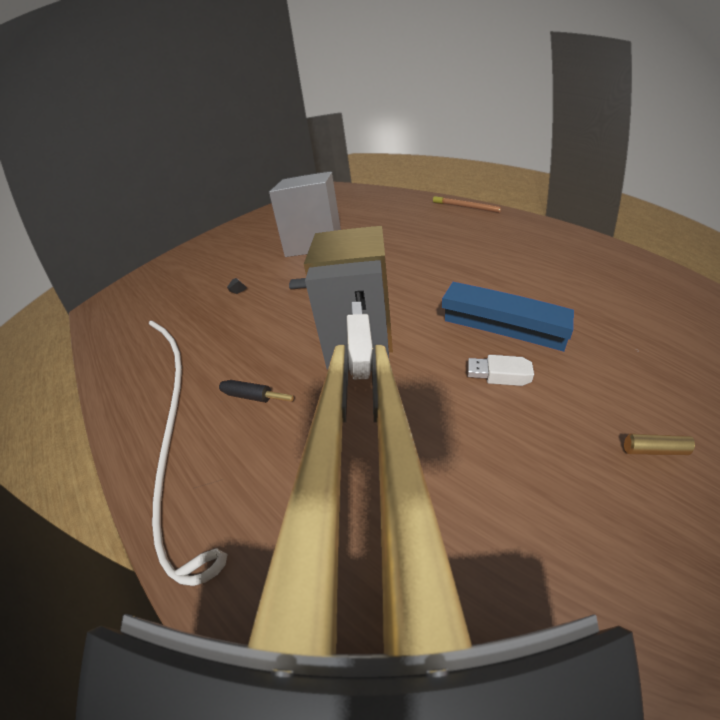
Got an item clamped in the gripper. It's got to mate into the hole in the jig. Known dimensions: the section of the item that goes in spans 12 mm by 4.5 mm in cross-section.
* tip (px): (356, 311)
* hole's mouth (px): (360, 300)
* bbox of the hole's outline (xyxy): [354, 290, 366, 310]
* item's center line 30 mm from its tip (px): (359, 353)
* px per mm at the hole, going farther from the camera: 1.6
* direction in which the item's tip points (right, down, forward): [-0.06, -0.72, 0.69]
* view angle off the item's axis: 38°
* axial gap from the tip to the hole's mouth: 1.27 cm
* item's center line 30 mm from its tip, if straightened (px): (354, 350)
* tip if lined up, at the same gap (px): (360, 314)
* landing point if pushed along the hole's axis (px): (357, 297)
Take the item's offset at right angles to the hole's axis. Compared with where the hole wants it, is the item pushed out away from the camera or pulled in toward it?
Pulled in
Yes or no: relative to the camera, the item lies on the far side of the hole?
No
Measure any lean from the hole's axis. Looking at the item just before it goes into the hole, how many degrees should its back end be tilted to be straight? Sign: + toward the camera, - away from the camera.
+4°
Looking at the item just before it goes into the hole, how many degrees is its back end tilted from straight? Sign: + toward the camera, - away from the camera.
-4°
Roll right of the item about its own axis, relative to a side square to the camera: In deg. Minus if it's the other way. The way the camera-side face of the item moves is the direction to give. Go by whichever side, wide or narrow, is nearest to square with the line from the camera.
3
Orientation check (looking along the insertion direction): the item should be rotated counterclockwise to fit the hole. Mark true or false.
True
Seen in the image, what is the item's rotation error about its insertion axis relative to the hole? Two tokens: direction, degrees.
clockwise 7
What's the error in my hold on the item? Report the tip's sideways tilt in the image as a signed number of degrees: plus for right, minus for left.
-5°
